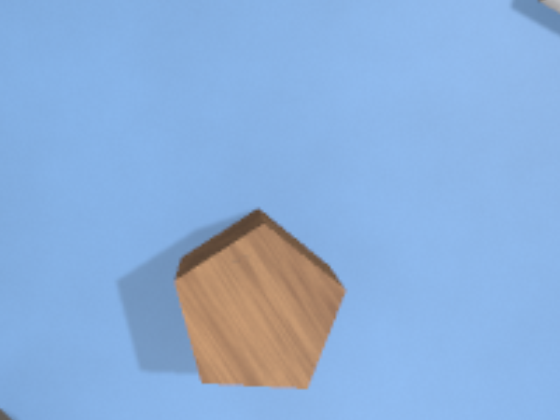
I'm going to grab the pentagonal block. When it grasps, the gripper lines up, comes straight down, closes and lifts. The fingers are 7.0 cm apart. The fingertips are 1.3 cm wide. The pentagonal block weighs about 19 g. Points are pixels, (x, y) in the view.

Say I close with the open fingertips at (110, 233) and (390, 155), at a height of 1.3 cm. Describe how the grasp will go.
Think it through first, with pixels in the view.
Way in: clear.
The fingers overlap it by 2.0 cm from their tips.
They meet a corner or a slope.
That's too steep for friction to hold.
Answer: It slips out as the fingers close.
